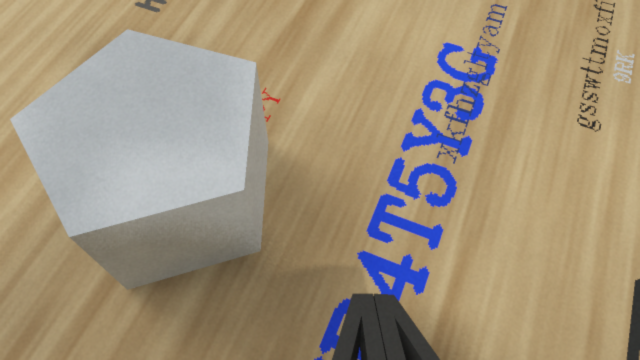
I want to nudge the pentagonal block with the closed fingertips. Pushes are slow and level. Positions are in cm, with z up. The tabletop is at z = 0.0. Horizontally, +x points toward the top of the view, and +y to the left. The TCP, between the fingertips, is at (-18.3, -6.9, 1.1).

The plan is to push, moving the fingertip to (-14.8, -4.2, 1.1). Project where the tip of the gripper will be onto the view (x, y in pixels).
(248, 156)

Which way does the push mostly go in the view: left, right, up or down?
up

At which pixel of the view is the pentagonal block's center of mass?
(163, 160)

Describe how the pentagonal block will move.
It slides, and turns counterclockwise by about 10° (seen from above).

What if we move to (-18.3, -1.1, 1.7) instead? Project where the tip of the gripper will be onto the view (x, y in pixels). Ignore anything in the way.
(63, 296)

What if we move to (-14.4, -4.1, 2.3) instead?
(239, 110)
